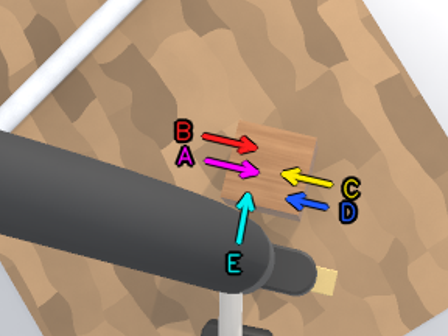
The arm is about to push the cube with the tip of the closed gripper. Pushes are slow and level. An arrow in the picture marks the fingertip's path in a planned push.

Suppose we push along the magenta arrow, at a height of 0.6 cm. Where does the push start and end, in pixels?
From (206, 160) to (255, 172)

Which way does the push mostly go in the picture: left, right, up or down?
right

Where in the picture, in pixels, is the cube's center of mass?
(270, 172)

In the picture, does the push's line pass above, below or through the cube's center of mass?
Through it

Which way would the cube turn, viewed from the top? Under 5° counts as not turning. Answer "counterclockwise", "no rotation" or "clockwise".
no rotation
